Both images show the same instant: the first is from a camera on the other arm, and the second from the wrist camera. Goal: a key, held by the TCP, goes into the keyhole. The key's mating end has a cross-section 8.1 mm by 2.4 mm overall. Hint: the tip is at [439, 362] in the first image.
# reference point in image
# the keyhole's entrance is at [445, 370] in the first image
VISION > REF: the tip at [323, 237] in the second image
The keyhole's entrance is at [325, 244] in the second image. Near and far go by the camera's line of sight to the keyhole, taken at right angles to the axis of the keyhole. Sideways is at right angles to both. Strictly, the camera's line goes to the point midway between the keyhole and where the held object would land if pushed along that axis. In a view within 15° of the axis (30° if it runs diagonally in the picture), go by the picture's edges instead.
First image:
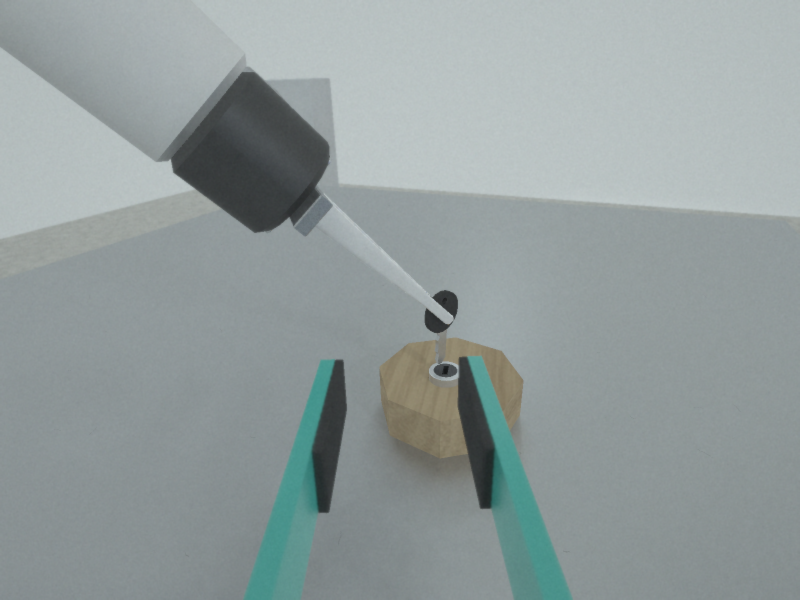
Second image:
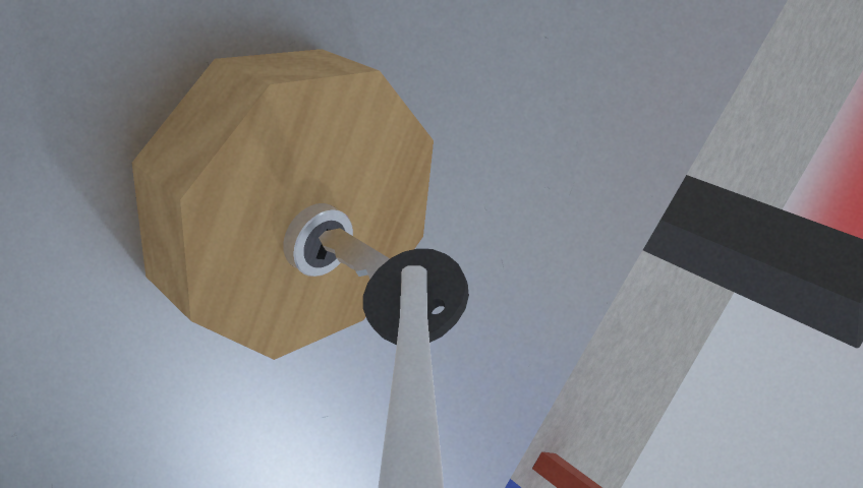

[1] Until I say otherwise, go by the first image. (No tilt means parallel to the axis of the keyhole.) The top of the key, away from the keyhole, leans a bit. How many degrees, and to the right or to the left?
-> 2.0° to the right
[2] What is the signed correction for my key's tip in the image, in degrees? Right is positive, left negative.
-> 2.0°
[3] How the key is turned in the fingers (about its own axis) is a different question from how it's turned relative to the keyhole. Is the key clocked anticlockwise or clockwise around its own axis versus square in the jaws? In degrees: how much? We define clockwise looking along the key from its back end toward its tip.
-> 24.1° anticlockwise
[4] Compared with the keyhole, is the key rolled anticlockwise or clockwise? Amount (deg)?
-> 35.5° clockwise
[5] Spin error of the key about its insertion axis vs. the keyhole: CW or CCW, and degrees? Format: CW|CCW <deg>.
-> CW 35.5
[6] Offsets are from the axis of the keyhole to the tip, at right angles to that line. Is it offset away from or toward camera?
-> Away
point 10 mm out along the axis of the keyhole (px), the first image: [445, 355]
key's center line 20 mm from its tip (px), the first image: [440, 333]
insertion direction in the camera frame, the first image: [0.03, 0.91, 0.42]
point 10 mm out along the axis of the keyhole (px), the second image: [348, 259]
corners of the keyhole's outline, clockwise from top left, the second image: [326, 228], [335, 229], [324, 259], [315, 258]
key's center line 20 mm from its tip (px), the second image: [374, 269]
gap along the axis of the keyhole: 0.3 cm
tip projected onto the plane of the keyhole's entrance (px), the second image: [317, 232]
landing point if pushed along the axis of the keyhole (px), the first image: [438, 366]
